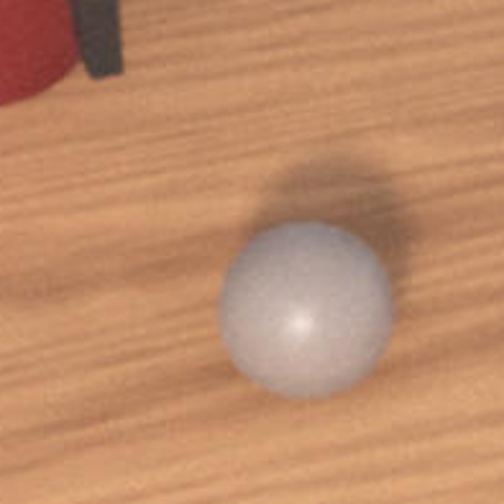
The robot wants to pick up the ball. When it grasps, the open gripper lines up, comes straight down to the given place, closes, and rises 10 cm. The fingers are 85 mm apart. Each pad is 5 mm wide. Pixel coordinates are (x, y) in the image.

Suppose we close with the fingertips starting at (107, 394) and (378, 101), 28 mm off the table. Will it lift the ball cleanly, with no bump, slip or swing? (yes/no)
no
